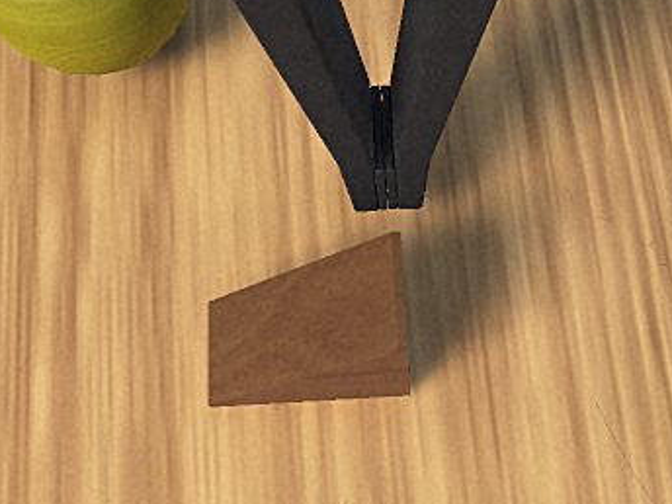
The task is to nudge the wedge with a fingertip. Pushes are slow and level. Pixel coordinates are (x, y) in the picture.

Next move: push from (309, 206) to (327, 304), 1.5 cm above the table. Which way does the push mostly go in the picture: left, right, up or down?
down

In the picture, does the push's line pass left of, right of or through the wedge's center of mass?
Through it

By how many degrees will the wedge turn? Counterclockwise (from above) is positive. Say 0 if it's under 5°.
0
